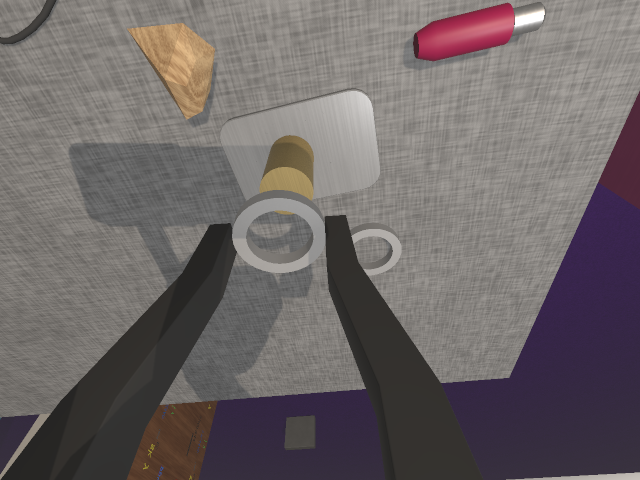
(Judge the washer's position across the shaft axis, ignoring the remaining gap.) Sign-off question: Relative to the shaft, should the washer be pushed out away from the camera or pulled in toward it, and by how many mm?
In toward the camera, 14.8 mm

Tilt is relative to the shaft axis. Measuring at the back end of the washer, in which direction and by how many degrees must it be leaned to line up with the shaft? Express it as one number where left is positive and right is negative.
+4°

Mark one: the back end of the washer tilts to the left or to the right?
right
